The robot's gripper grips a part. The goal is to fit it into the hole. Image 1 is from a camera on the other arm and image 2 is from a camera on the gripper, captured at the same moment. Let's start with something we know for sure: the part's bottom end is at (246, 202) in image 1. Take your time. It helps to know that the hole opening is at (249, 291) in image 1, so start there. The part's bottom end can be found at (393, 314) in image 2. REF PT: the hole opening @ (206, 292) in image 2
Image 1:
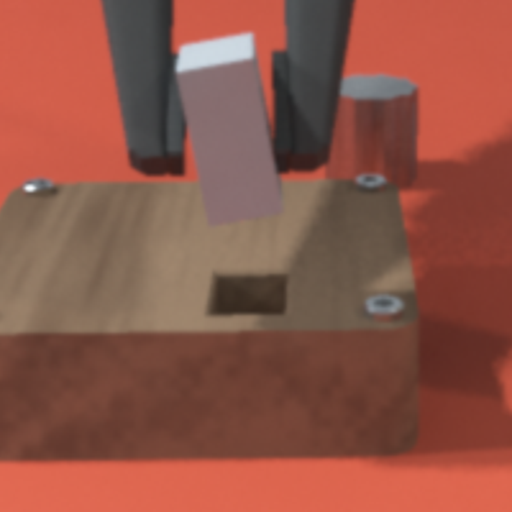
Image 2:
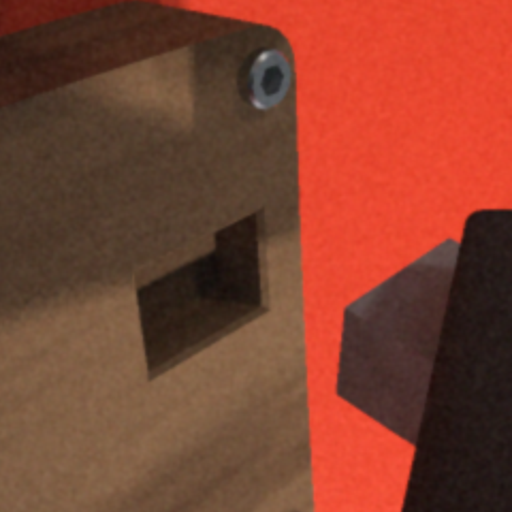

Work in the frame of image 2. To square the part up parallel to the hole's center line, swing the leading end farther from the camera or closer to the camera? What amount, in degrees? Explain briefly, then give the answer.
If it were straight, the part would be seen about 59° from end-on
It's seen about 65° from end-on
Its rear end leans 65 - 59 = 6° farther from the camera, so its leading end points closer to the camera
=> 6 degrees farther
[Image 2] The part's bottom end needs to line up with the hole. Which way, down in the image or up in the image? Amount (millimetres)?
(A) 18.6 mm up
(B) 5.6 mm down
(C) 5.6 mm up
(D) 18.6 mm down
B
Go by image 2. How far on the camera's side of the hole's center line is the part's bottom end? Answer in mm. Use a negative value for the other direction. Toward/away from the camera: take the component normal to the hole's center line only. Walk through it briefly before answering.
Image 2: leading end at (393, 314), hole at (206, 292)
Image 1: leading end at (246, 202), hole at (249, 291)
Let g be the gap along the axis, d the offset away from image 2's camera, and s the offset downward in image 2
s ≈ -5.6 mm
In image 2 it looks 17.8 mm out along the axis: 0.75 g + 0.67 d + 0.02 s = 17.8
In image 1 it looks 13.5 mm out along the axis: 0.92 g - 0.29 d + 0.27 s = 13.5
Solving: g = 18.3 mm, d = 6.3 mm
=> -6.3
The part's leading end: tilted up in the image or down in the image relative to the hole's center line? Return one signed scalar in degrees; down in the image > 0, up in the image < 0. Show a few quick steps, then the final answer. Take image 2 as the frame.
Leading end at (393, 314)
10 mm back along its center line: (473, 362)
If it were straight, that would be at (476, 348)
The difference has a component of 13.9 px down in the image
At about 10.43 px/mm, that's 13.9 / 10.43 = 1.3 mm
Its rear end leans asin(1.3 / 10) = 7° that way, so its leading end points up in the image
=> -7
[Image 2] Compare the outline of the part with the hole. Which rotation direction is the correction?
Clockwise
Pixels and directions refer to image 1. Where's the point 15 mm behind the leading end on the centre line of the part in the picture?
(227, 108)
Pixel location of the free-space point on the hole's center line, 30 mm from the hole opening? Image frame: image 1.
(245, 113)
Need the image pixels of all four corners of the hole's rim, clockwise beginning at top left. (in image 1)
(216, 271), (287, 270), (285, 313), (209, 314)
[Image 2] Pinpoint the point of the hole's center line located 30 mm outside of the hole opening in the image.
(438, 398)
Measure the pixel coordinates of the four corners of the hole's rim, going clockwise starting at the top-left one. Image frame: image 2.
(137, 274), (260, 213), (266, 307), (152, 374)
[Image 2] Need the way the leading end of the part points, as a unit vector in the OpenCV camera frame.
[-0.79, -0.46, 0.41]
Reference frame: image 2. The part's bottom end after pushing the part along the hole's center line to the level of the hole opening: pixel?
(262, 260)
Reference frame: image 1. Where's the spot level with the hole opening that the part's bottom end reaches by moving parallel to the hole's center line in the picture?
(249, 313)
